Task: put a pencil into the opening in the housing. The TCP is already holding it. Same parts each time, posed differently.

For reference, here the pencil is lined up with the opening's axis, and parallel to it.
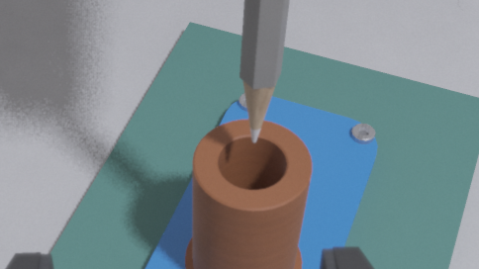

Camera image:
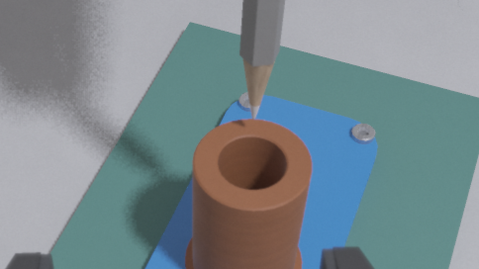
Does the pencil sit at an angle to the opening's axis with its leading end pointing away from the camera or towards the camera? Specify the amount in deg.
1 degree away
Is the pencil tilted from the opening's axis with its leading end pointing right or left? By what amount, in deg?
0 degrees
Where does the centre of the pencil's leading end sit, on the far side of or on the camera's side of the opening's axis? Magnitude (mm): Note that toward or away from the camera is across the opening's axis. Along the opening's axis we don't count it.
8.5 mm to the far side
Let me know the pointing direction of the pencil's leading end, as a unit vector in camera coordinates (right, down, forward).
[0.03, 0.57, 0.82]
